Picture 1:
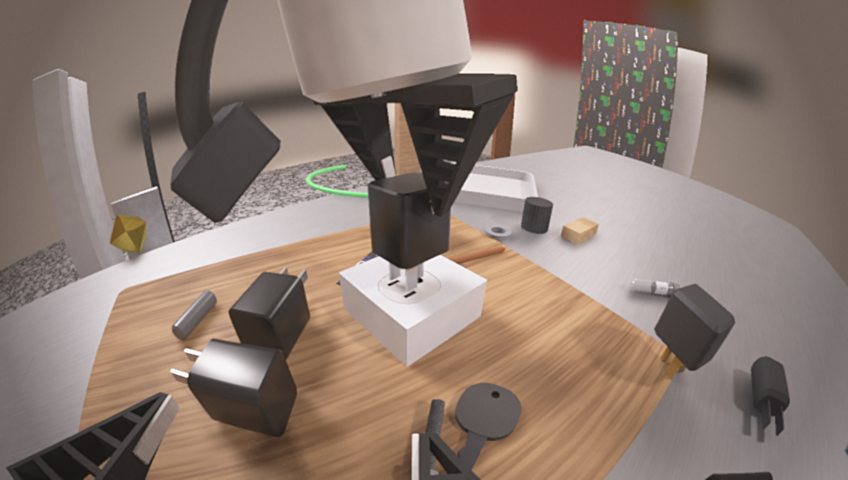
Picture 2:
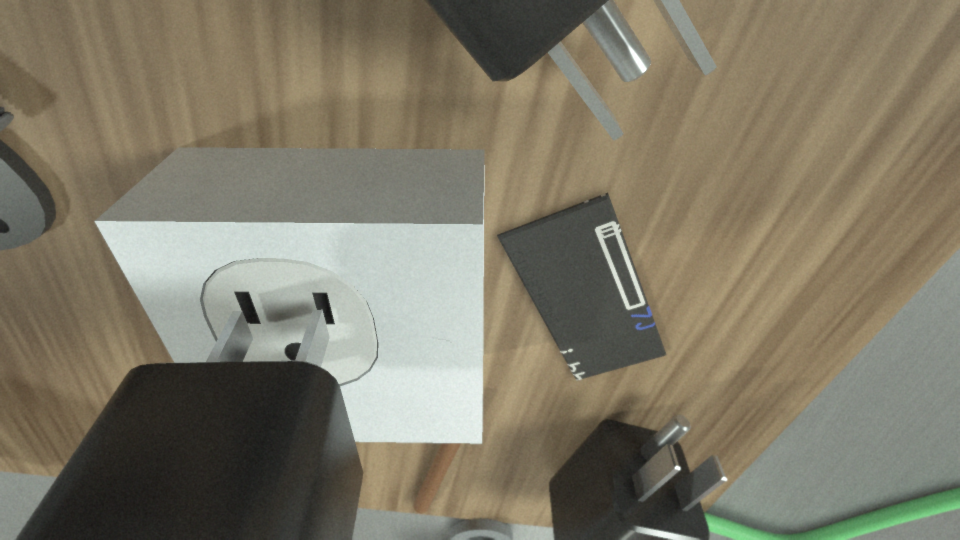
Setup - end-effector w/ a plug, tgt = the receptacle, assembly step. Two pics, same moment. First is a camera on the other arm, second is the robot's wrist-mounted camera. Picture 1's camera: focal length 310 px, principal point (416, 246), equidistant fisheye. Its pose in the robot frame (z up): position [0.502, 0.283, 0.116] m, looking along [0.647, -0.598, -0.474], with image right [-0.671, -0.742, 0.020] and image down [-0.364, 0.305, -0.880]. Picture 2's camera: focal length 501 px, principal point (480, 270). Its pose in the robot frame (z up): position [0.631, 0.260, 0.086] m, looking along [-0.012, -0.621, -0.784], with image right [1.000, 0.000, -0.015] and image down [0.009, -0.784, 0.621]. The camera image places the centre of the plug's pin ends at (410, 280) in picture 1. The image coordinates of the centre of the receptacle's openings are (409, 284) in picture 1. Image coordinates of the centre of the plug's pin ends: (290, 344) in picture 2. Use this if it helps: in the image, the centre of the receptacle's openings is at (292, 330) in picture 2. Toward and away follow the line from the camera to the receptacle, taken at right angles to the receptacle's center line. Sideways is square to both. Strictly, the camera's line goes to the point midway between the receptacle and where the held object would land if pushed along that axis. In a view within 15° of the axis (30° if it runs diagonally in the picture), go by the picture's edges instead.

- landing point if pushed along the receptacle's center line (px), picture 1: (410, 283)
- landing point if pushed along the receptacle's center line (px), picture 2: (294, 334)
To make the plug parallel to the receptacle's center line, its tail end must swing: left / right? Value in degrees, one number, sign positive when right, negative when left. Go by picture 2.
-2
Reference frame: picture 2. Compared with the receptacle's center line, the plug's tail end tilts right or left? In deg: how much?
right, 2°
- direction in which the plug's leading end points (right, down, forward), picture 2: [-0.02, -0.62, 0.78]
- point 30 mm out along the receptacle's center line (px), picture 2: (219, 501)
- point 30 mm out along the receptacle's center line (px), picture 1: (409, 230)
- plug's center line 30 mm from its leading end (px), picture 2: (223, 524)
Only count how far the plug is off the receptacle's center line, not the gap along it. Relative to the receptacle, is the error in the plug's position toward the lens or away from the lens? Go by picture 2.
Away from the lens
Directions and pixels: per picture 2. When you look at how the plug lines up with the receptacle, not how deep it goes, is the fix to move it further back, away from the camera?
No
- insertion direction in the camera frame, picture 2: [0.02, -0.62, 0.78]
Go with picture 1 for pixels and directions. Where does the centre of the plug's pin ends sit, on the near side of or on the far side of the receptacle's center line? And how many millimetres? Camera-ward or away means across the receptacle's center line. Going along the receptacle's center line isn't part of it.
far side, 0.7 mm
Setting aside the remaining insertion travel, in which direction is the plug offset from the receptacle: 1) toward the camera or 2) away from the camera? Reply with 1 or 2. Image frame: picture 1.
2
